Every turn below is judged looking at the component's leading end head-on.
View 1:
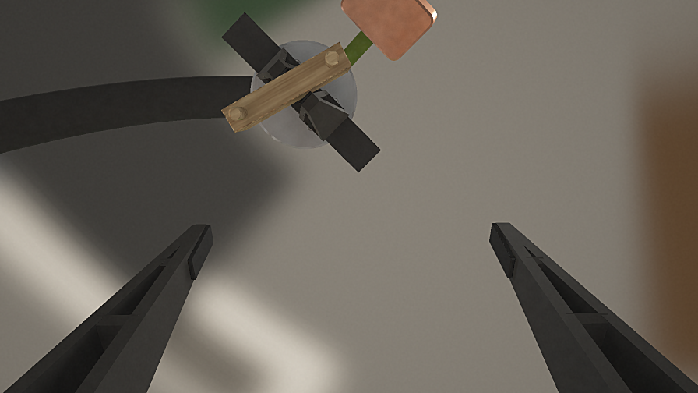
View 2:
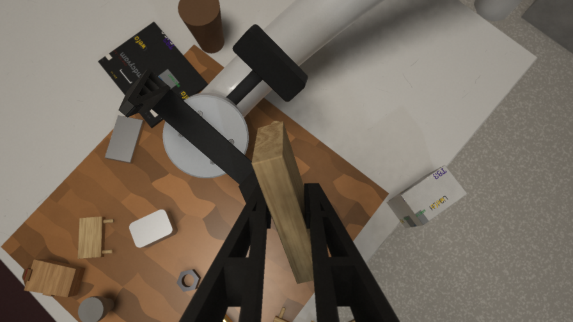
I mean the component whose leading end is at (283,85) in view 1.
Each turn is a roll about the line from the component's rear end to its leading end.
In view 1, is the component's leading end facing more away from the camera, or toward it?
Toward
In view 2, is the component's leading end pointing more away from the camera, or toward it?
Away
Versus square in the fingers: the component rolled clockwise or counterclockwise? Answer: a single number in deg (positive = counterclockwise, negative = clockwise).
-16
